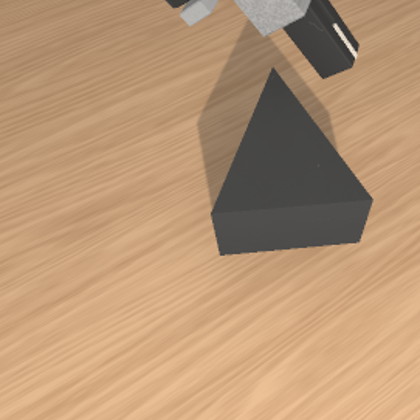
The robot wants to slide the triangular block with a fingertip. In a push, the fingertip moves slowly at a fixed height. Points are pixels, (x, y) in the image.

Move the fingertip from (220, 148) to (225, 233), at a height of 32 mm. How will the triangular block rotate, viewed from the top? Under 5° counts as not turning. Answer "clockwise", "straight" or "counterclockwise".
counterclockwise
